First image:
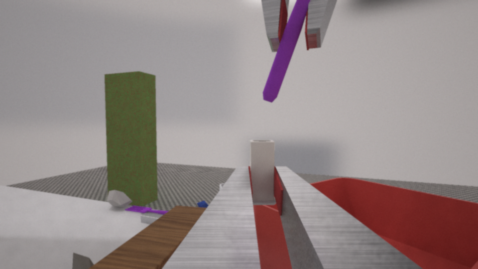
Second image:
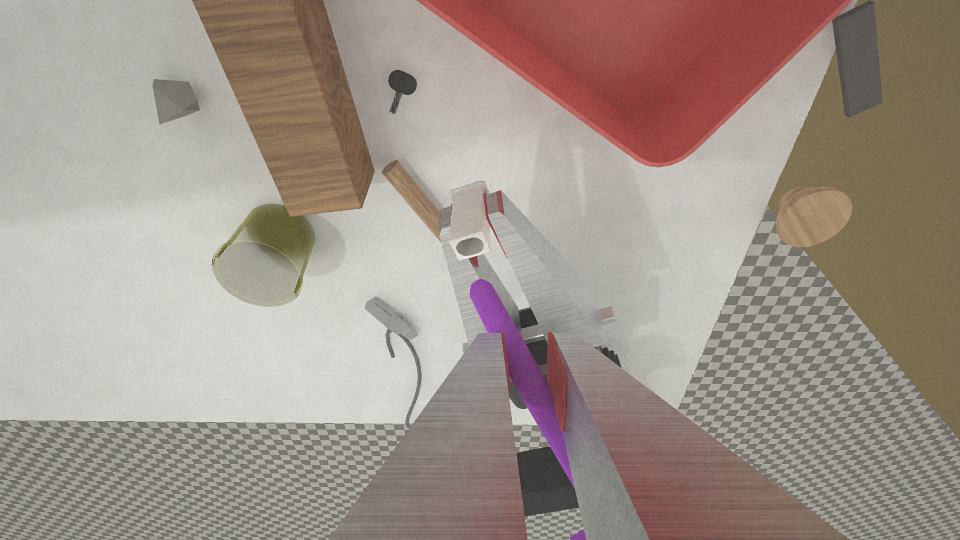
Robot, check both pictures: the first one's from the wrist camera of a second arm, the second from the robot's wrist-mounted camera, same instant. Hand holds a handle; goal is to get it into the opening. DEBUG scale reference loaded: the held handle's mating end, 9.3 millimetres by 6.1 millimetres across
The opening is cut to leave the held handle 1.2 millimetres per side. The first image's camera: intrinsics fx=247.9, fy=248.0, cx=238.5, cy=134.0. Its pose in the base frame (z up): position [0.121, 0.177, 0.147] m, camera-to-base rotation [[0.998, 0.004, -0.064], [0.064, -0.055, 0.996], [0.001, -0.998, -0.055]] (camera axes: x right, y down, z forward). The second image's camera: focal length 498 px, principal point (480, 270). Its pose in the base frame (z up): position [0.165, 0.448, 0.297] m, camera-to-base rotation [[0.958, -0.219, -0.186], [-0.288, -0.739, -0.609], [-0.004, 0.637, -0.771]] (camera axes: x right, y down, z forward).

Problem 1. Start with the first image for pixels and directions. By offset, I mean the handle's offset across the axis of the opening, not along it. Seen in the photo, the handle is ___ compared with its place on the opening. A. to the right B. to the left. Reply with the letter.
A
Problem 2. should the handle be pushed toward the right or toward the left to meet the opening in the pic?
toward the left
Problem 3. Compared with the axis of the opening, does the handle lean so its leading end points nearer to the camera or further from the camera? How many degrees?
7° further
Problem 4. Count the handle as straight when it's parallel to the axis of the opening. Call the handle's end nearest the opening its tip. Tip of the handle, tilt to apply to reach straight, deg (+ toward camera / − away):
7°
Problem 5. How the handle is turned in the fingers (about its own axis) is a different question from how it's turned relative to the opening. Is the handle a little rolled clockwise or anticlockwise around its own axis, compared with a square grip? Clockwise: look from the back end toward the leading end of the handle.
Anticlockwise
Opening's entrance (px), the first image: (261, 140)
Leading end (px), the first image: (267, 101)
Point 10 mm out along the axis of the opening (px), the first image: (261, 124)
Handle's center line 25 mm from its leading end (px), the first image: (281, 61)
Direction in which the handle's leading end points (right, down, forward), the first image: [-0.32, 0.93, 0.20]
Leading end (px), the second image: (477, 284)
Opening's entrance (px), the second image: (470, 246)
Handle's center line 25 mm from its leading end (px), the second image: (503, 332)
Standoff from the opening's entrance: 2.44 cm
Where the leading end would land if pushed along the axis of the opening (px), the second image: (477, 243)
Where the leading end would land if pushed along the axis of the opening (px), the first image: (267, 140)
